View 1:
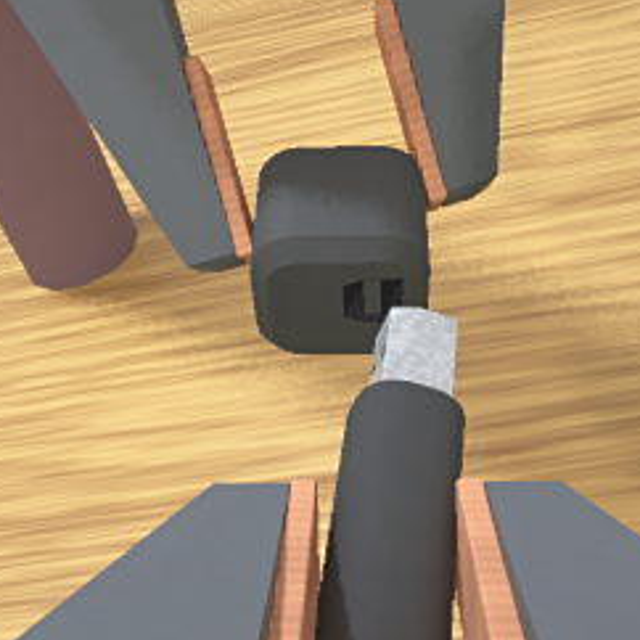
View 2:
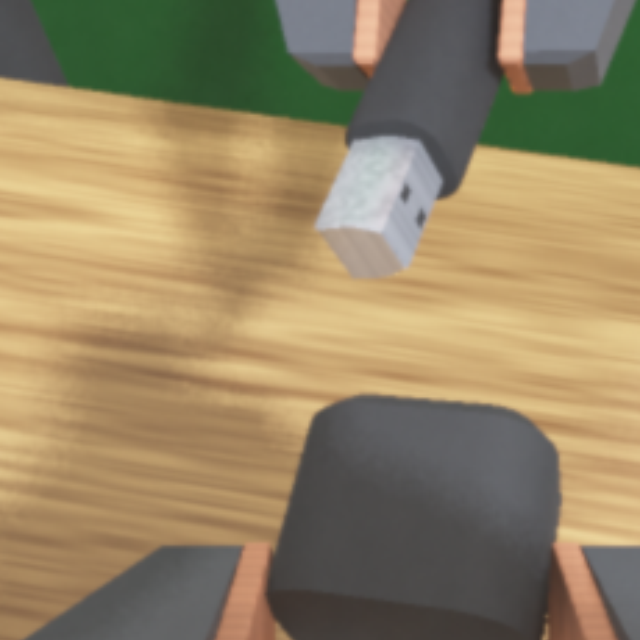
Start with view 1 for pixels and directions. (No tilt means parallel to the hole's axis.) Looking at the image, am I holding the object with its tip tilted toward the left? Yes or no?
No

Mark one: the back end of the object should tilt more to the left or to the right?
right

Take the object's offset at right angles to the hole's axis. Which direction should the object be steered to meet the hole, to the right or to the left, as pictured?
It should be steered to the left.

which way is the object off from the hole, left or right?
right

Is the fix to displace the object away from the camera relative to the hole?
Yes

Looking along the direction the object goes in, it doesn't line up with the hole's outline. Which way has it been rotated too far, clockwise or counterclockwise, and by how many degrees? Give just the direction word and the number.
clockwise 17

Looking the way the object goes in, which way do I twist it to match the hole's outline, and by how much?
Counterclockwise, 17°
